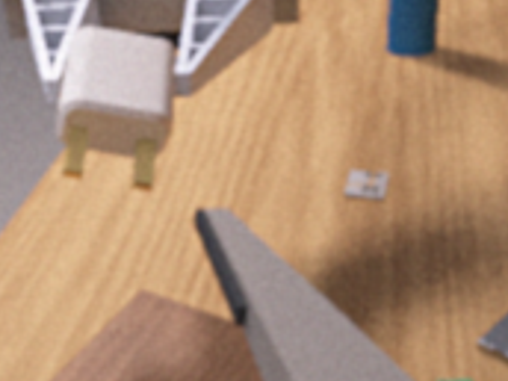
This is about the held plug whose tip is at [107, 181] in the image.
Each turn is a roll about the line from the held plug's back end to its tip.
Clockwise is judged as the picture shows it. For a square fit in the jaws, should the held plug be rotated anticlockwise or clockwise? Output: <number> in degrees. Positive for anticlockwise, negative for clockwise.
+19
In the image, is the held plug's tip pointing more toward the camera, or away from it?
toward
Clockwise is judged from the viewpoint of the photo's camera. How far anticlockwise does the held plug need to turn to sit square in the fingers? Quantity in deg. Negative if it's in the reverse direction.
+19
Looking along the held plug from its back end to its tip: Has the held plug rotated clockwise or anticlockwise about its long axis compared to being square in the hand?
anticlockwise
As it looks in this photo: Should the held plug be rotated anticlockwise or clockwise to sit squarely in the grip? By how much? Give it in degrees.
anticlockwise, 19°
